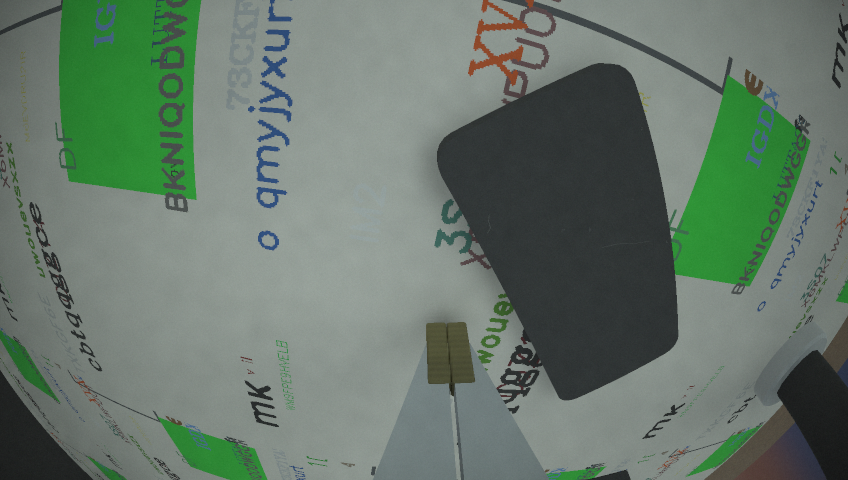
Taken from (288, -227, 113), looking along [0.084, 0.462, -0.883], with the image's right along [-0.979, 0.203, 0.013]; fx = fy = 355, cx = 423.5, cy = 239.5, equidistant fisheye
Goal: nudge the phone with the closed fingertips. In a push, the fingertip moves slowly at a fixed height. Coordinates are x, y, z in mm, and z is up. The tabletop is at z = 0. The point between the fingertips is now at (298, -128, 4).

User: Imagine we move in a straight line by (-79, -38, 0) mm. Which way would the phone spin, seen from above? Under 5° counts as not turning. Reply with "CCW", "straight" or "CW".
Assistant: CW
